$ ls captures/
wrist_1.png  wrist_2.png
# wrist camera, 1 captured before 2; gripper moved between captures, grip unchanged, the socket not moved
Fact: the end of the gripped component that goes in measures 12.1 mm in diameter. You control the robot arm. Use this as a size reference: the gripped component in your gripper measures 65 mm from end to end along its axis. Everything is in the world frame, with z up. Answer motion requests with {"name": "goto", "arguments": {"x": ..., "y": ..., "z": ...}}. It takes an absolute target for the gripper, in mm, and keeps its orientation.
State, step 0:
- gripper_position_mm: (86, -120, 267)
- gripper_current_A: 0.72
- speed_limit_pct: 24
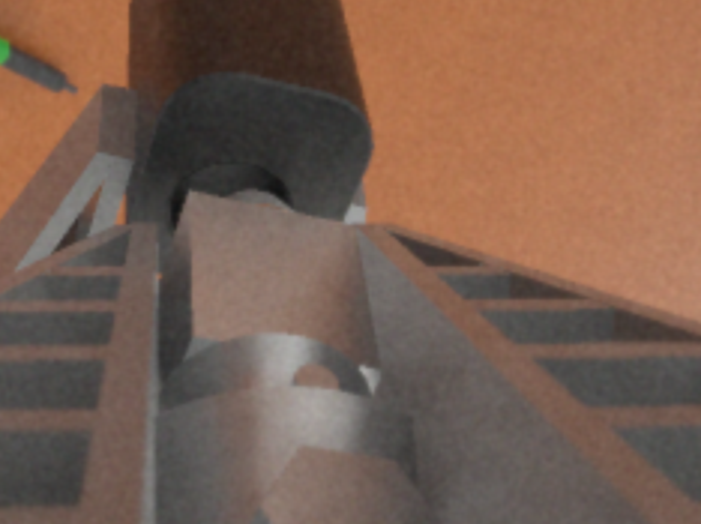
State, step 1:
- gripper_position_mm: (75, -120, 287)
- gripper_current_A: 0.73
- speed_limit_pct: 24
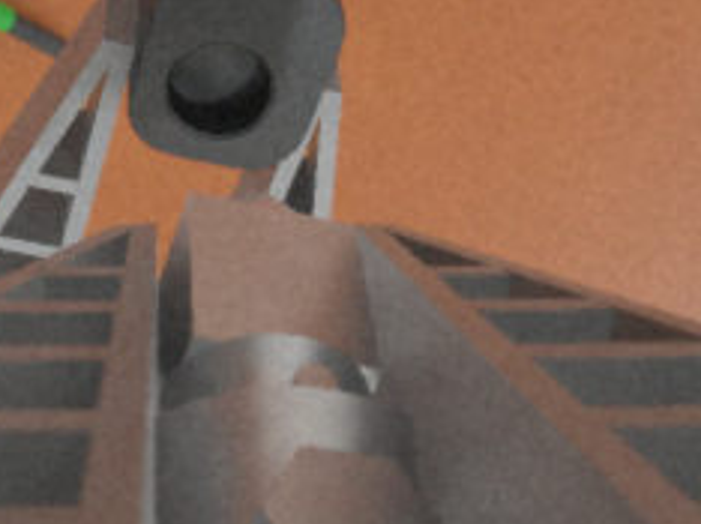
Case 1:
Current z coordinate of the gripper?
287 mm
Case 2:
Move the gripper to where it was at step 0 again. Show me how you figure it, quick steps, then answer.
Now at (75, -120, 287)
Move by (11, 0, -20)
x: 75 + 11 = 86
y: -120 + 0 = -120
z: 287 - 20 = 267
=> {"name": "goto", "arguments": {"x": 86, "y": -120, "z": 267}}
